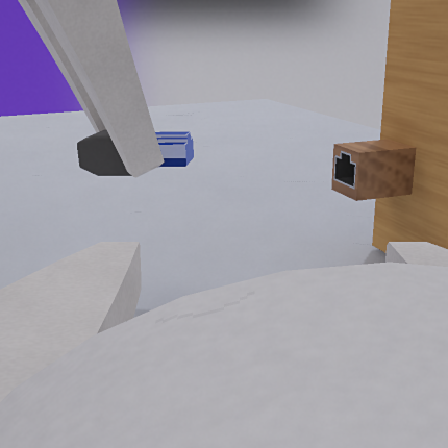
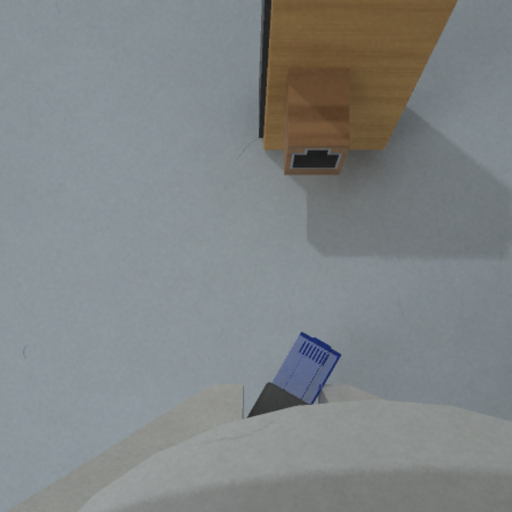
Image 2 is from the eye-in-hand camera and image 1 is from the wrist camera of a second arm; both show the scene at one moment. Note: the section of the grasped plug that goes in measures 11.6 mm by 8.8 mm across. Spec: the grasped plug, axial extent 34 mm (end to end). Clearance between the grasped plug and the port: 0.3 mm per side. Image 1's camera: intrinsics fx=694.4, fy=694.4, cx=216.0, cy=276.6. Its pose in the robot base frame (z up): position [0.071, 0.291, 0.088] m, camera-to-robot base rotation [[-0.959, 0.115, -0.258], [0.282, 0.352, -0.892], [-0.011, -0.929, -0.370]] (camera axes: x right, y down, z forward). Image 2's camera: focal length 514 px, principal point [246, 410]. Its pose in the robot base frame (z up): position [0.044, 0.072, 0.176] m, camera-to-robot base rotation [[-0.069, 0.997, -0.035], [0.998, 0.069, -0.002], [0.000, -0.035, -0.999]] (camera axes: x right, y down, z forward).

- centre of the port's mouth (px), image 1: [344, 171]
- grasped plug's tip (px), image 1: [189, 151]
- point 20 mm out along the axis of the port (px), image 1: [290, 177]
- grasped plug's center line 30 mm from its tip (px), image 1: [94, 152]
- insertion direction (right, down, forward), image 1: [0.94, -0.14, 0.32]
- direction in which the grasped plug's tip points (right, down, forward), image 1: [0.99, 0.02, -0.17]
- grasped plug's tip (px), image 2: [320, 344]
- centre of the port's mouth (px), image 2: [315, 161]
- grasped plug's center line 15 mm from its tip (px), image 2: [290, 395]
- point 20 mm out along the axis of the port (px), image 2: [315, 231]
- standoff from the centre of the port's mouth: 53.5 mm
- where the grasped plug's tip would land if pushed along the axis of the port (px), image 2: [318, 139]
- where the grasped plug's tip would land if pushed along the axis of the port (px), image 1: [346, 138]
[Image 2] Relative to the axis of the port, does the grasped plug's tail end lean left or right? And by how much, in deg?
left, 29.9°
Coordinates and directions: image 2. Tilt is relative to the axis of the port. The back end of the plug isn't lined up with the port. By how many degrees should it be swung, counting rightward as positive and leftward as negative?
+29.9°
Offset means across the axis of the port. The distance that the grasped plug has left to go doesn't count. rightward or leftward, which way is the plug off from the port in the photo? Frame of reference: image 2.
rightward
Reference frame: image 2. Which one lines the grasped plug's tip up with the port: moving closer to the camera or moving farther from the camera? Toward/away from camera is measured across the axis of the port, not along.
farther
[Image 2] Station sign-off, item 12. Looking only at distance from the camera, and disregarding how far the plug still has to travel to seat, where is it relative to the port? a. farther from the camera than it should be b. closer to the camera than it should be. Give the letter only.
b
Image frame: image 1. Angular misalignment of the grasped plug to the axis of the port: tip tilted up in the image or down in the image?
down
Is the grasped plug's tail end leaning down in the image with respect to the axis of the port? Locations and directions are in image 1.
no
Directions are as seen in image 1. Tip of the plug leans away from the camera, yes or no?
No
